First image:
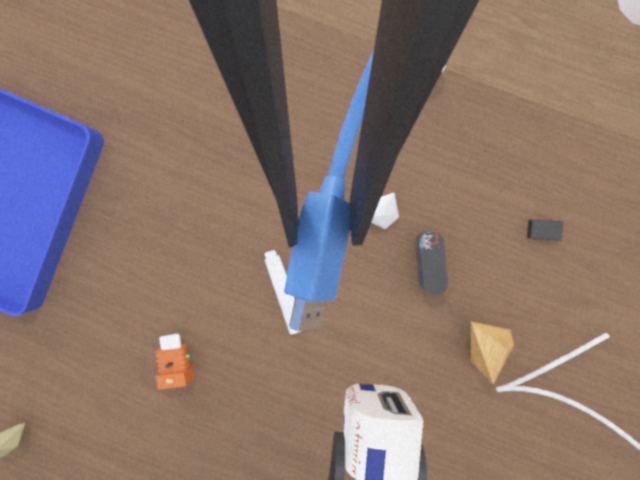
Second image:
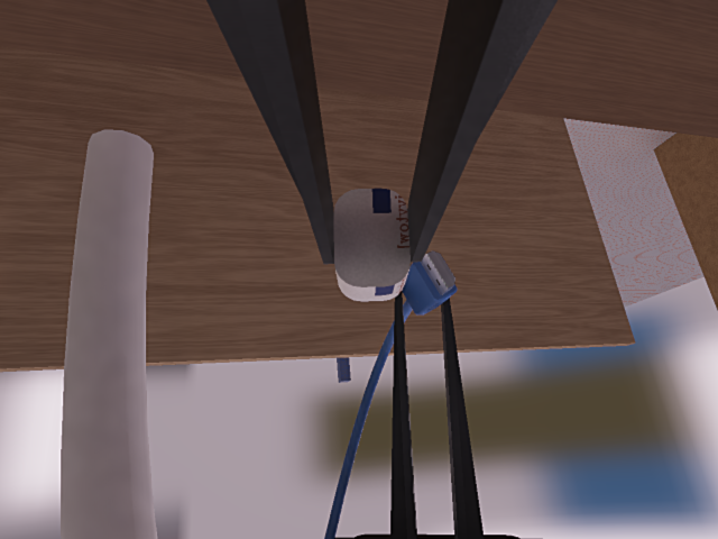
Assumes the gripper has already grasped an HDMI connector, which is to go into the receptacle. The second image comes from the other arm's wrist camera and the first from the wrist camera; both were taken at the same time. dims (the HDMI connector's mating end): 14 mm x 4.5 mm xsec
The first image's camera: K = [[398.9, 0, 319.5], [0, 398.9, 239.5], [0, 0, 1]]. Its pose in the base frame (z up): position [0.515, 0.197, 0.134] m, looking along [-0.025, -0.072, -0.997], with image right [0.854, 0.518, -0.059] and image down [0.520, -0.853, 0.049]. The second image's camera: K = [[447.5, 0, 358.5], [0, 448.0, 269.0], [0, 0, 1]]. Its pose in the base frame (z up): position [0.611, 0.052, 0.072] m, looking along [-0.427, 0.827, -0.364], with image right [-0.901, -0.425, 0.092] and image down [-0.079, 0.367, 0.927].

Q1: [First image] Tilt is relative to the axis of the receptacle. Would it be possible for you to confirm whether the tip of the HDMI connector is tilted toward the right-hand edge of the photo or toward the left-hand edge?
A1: It is tilted toward the left-hand edge.
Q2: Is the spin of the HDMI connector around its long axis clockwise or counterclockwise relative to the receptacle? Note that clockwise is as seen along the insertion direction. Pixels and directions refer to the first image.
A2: clockwise
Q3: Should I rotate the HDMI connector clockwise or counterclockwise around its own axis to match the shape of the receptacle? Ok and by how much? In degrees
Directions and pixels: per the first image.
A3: 28° counterclockwise
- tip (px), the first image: (303, 327)
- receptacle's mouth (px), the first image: (392, 402)
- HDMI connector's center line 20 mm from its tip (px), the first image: (317, 260)
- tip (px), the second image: (442, 268)
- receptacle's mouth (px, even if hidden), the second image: (360, 259)
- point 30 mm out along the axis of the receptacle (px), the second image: (361, 286)
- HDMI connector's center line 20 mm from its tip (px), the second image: (427, 284)
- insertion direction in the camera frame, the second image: [-0.01, -0.31, -0.95]
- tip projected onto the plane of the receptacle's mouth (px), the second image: (453, 249)
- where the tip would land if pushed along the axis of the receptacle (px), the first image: (297, 390)
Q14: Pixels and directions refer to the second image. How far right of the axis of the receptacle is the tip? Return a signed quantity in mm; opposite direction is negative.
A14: +25
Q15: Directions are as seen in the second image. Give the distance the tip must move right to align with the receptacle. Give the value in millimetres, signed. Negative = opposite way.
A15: -25
